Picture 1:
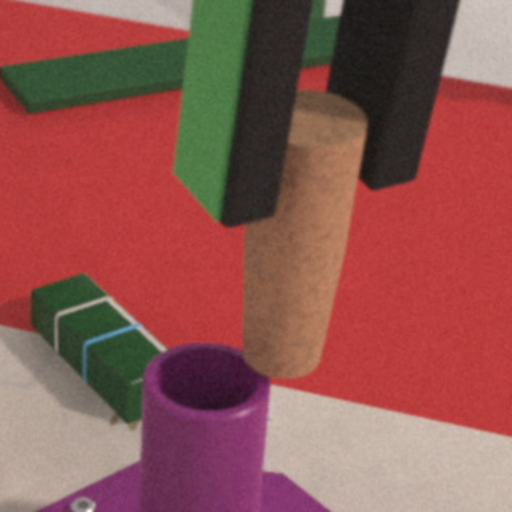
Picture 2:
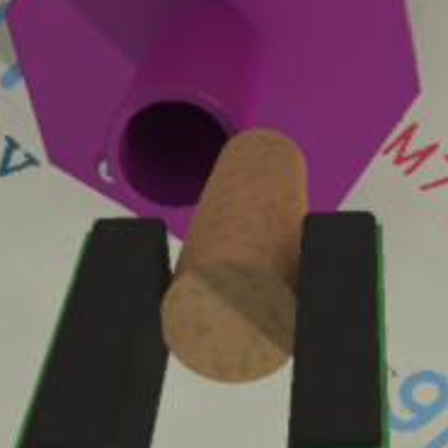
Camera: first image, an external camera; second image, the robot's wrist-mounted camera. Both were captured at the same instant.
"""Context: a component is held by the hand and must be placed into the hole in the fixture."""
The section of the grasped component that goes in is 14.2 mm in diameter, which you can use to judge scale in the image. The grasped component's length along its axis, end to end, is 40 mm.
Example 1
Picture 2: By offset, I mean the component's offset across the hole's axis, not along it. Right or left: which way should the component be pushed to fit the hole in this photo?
It should be pushed to the left.
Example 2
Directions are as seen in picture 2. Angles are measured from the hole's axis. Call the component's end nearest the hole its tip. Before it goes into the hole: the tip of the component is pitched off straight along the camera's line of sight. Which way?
Toward the lens
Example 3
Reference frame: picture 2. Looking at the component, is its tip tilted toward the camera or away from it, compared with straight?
toward
